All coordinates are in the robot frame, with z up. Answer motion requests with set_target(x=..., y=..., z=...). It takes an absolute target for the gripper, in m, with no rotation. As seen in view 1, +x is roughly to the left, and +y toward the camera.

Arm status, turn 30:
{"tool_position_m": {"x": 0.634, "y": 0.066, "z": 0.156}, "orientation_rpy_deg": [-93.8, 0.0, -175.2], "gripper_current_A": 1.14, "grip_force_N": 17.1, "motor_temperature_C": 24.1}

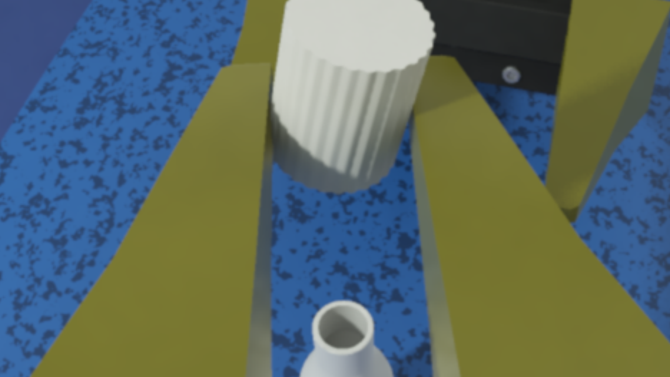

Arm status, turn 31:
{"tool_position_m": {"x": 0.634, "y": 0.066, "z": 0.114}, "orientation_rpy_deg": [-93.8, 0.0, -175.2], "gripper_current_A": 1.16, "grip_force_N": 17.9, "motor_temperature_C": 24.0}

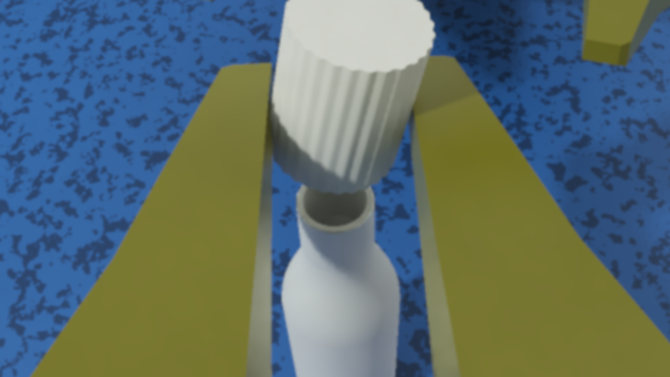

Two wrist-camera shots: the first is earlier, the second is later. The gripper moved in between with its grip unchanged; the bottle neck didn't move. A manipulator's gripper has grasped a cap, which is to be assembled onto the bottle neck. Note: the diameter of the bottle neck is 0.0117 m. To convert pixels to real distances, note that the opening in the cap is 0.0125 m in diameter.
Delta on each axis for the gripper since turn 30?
{"x": 0.000, "y": 0.000, "z": -0.042}
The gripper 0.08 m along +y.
set_target(x=0.634, y=0.146, z=0.114)
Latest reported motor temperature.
24.0 C
